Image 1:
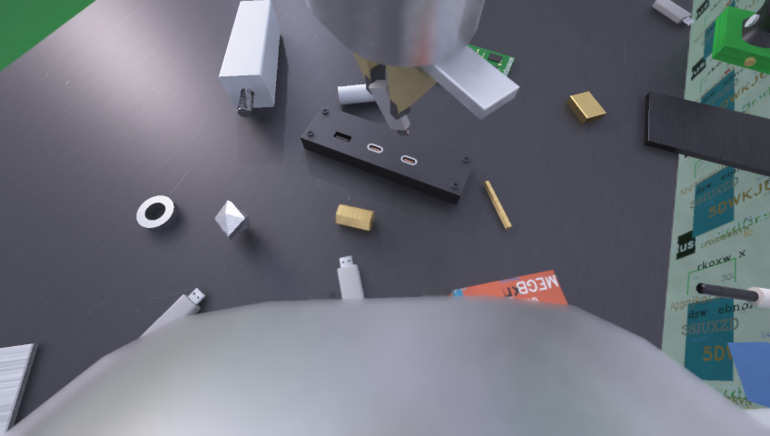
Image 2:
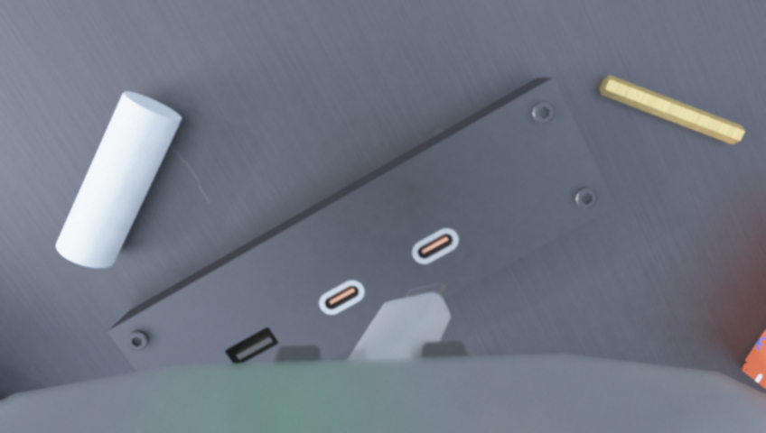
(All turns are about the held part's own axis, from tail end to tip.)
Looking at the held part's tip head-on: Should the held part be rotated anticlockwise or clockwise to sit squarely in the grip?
anticlockwise
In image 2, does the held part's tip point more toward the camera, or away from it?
away
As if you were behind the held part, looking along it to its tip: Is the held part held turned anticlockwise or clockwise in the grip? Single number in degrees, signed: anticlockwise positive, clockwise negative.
26
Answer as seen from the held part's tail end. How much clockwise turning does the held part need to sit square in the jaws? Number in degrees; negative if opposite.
26
